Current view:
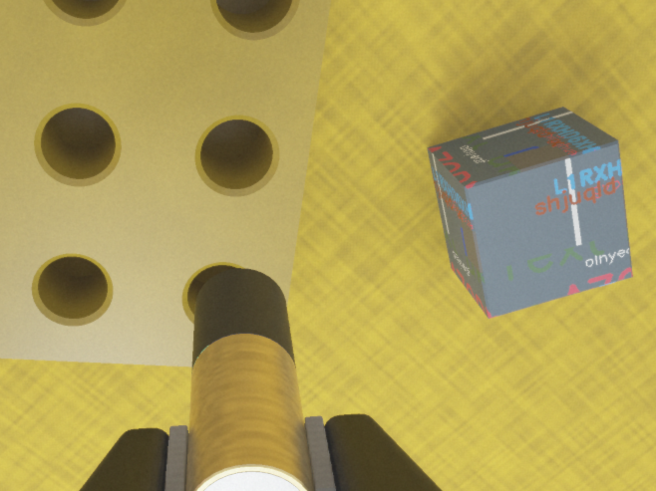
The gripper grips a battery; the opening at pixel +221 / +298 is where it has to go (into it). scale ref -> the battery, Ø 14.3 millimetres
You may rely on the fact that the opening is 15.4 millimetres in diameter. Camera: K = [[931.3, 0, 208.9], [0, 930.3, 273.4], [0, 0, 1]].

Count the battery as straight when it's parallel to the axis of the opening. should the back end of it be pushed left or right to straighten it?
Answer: right

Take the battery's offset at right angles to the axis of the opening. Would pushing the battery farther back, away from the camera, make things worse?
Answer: No

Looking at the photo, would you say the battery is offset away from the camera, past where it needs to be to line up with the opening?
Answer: No

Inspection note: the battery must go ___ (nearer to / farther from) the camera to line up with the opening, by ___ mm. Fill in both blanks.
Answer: Farther from, 26.4 mm
